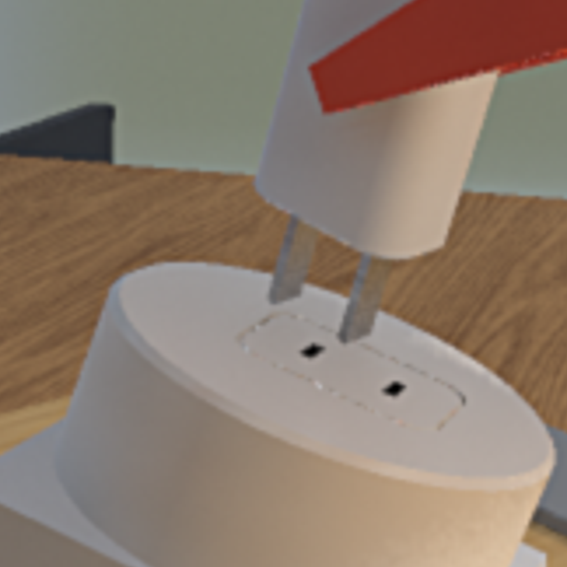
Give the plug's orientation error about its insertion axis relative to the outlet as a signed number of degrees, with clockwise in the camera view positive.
16.3°
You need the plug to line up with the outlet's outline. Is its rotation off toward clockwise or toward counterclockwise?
It's off toward clockwise.
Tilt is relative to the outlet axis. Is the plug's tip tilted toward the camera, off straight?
No.
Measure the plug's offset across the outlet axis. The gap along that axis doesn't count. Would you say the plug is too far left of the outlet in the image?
Yes
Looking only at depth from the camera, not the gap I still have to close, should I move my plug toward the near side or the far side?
Toward the near side.
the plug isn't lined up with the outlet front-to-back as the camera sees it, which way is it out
back, away from the camera
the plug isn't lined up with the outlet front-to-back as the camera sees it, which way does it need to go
forward, toward the camera
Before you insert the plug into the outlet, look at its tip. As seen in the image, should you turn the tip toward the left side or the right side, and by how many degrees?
The left side, 4.3 degrees
